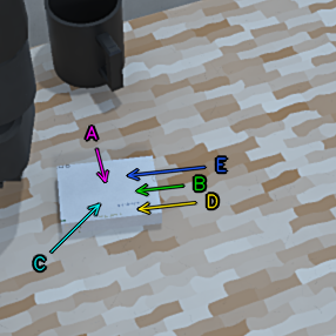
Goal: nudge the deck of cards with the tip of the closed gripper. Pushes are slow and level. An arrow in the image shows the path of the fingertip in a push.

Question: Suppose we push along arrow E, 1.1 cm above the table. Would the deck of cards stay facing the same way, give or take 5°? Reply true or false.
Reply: false
